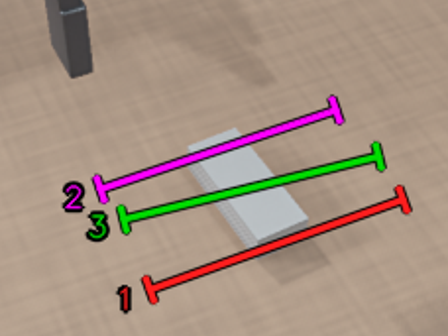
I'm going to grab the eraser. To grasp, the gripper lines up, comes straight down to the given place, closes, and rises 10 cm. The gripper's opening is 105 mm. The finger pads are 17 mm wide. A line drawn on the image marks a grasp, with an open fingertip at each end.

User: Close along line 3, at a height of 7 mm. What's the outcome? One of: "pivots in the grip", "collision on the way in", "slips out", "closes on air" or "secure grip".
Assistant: secure grip
